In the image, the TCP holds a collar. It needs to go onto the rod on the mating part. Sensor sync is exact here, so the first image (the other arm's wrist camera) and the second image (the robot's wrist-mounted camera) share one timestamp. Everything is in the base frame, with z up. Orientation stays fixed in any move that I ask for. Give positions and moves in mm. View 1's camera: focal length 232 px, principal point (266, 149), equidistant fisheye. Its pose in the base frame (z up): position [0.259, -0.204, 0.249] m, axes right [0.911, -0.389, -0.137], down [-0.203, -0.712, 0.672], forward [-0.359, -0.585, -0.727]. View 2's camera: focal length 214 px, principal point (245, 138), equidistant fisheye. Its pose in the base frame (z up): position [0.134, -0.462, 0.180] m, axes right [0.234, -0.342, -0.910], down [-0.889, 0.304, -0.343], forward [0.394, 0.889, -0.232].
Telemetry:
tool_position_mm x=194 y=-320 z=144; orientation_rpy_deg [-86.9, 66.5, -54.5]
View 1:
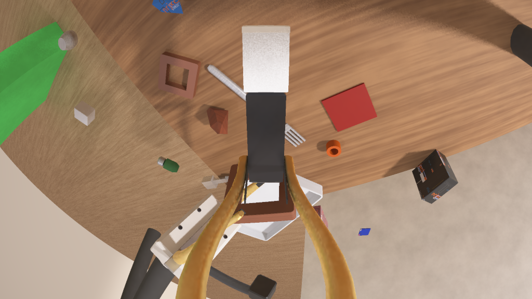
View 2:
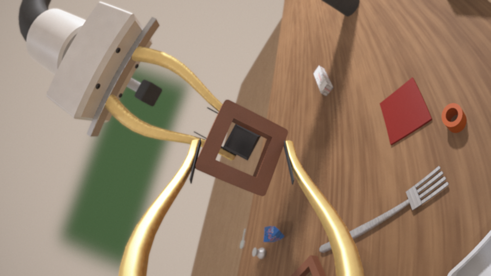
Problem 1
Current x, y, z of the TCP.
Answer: x=194 y=-320 z=144

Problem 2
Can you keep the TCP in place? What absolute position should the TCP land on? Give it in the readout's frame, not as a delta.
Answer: x=194 y=-320 z=144
